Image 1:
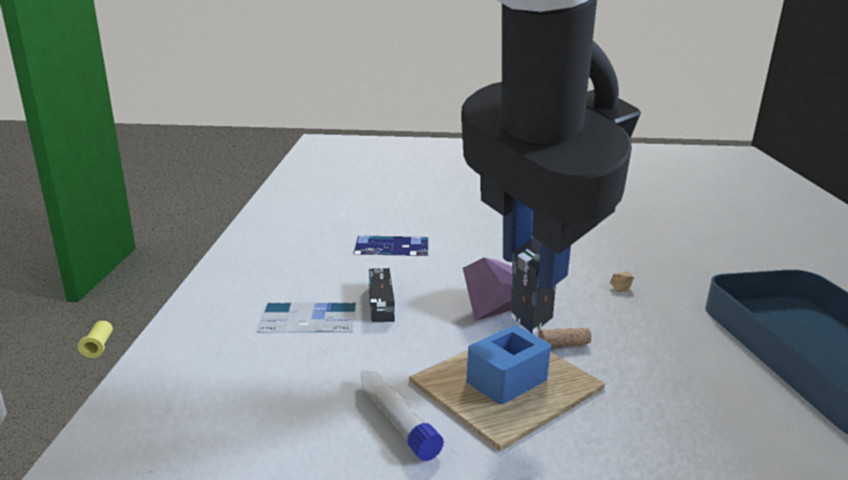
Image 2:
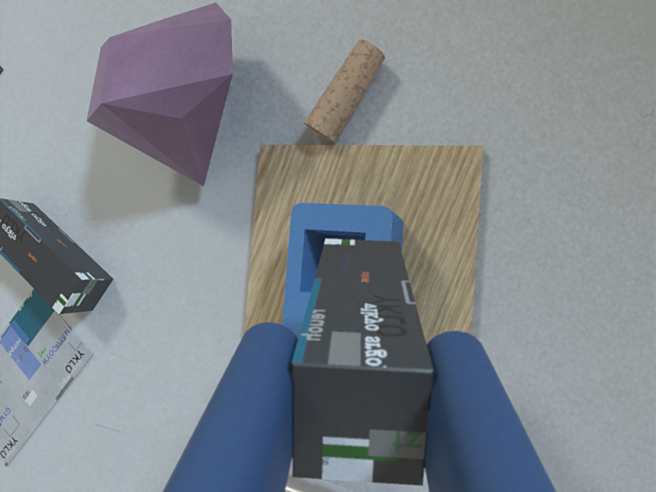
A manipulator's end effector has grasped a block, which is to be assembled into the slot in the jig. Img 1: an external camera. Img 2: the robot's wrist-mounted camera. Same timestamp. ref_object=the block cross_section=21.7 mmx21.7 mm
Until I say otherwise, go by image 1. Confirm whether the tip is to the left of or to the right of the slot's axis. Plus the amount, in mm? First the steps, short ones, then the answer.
Tip at (532, 317), slot at (512, 343)
Gap along the axis ≈ 32.7 mm
Pushed straight in, it lands at (528, 354)
Its miss has a component of 16.5 px to the right
Scale that way ≈ 1.31 px/mm
Offset = 16.5 / 1.31 = 12.6 mm
Answer: 12.6 mm right
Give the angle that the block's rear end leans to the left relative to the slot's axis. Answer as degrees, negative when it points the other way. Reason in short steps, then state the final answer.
Tip at (532, 317)
50 mm back along its center line: (534, 273)
If it were straight, that would be at (538, 256)
The difference has a component of 2.4 px to the left
At about 1.45 px/mm, that's 2.4 / 1.45 = 1.7 mm
Its rear end leans asin(1.7 / 50) = 2° that way, so its tip points to the right
Answer: +2
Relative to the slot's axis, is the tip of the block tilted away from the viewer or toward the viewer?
away
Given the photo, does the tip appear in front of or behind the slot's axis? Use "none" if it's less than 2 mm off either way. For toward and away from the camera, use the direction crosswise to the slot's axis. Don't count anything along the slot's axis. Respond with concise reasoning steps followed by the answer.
Image 1: tip at (532, 317), slot at (512, 343)
Image 2: tip at (360, 274), slot at (332, 262)
Let g be the gap along the axis, d the offset away from image 1's camera, and s the offset to the right in image 1
s ≈ 12.5 mm
In image 1 it looks 20.2 mm out along the axis: 0.85 g + 0.53 d - 0.01 s = 20.2
In image 2 it looks 2.9 mm across the axis (down is positive): -0.77 d - 0.63 s = 2.9
Solving: g = 32.6 mm, d = -14.0 mm
Answer: in front
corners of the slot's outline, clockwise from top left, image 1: (490, 341), (512, 331), (535, 344), (513, 355)
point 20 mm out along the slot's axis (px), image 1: (514, 321)
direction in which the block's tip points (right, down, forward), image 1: [0.09, 0.70, 0.71]
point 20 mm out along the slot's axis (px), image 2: (316, 261)
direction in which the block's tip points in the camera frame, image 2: [0.07, -0.28, 0.96]
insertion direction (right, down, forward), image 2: [0.28, 0.06, 0.96]
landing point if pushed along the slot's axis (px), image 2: (379, 273)
